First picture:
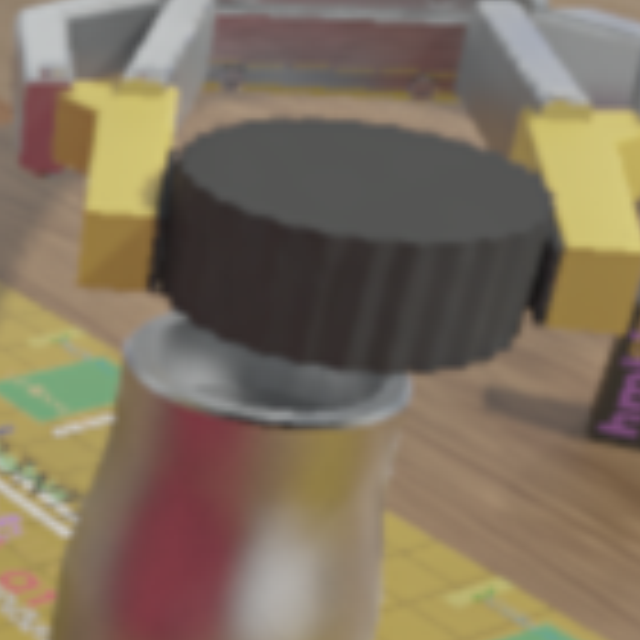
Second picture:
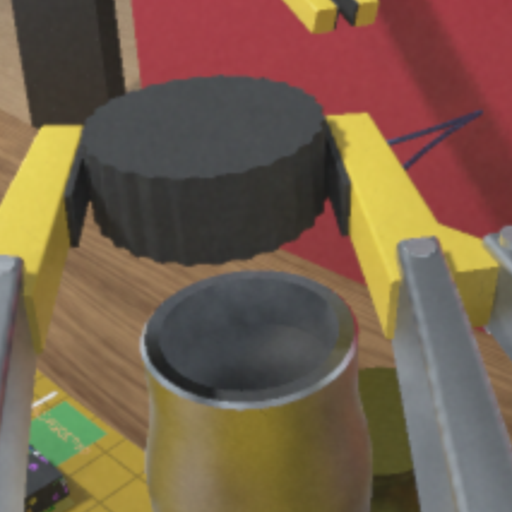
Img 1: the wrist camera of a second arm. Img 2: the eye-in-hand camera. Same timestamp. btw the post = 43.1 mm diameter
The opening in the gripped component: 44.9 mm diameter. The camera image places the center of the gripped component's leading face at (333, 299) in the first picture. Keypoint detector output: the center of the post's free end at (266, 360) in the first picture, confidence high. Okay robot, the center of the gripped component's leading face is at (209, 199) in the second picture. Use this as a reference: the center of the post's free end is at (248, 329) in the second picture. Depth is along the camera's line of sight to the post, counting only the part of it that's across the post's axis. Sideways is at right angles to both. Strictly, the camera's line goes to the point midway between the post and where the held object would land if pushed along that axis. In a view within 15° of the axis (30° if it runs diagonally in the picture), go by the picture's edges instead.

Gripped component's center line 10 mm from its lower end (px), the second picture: (205, 157)
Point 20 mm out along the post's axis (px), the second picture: (242, 249)
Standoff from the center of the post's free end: 20 mm
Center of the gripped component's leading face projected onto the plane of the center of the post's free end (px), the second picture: (217, 274)
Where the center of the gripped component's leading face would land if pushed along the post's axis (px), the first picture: (303, 422)
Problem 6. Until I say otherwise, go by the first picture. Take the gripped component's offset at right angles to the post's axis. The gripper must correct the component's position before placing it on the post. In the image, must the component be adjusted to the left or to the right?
To the left
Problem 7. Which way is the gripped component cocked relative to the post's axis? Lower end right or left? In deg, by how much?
0 degrees
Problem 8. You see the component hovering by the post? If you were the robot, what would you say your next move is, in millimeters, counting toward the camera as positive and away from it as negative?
-20 mm
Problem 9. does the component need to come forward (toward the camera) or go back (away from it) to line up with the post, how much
back, 20 mm
